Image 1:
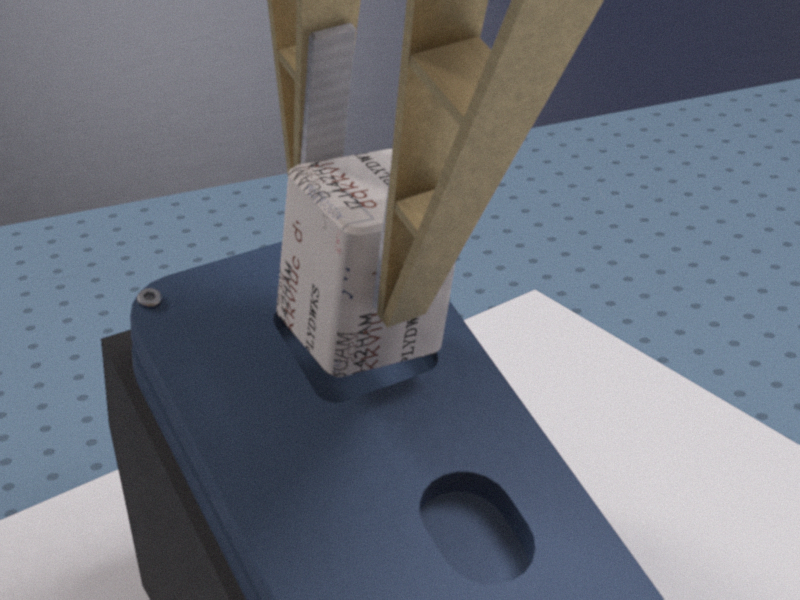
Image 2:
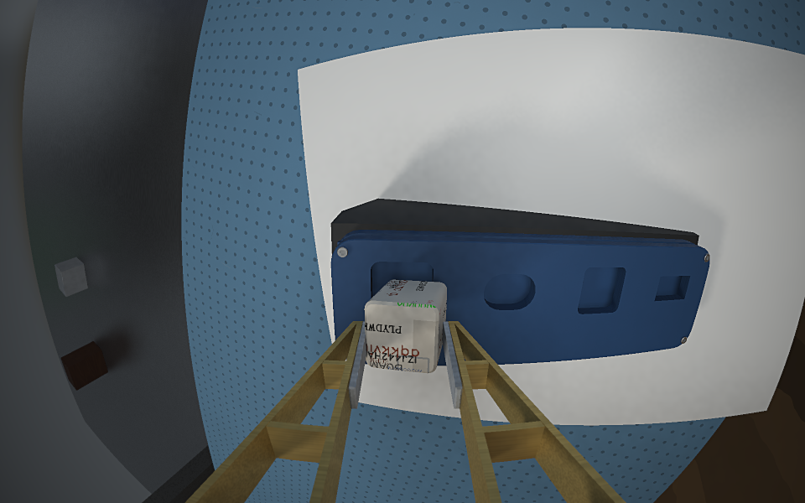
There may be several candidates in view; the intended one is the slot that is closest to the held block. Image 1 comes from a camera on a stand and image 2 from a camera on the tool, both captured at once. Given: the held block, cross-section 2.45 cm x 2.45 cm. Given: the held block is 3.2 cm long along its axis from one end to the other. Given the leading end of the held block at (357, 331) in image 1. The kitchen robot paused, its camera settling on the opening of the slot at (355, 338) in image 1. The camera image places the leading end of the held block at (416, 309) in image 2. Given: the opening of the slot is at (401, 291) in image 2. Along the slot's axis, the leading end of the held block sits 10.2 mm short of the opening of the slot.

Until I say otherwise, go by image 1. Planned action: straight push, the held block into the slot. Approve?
No. Swing the held block's rear end 14° towards the camera, pivoting on its leading end. Move the held block 7.1 mm away from the camera. Then push it straight in.
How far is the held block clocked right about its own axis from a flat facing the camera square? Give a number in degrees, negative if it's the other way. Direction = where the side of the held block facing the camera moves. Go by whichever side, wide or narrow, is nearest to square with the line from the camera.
+34
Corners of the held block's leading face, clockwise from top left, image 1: (277, 311), (378, 288), (439, 351), (334, 379)
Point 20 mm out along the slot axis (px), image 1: (363, 268)
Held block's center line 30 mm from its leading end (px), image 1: (375, 193)
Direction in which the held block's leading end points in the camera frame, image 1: [-0.12, 0.82, 0.55]
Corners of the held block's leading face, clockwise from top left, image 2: (389, 280), (445, 284), (442, 337), (389, 332)
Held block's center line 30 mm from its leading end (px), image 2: (401, 337)
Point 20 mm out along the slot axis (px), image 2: (401, 312)
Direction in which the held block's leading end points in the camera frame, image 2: [0.19, -0.14, 0.97]
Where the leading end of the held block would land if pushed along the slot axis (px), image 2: (415, 299)
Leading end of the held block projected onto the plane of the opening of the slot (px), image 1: (353, 365)
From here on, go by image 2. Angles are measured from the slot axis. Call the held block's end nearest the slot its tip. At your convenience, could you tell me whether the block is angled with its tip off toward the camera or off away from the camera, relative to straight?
Away
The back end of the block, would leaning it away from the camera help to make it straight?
Yes
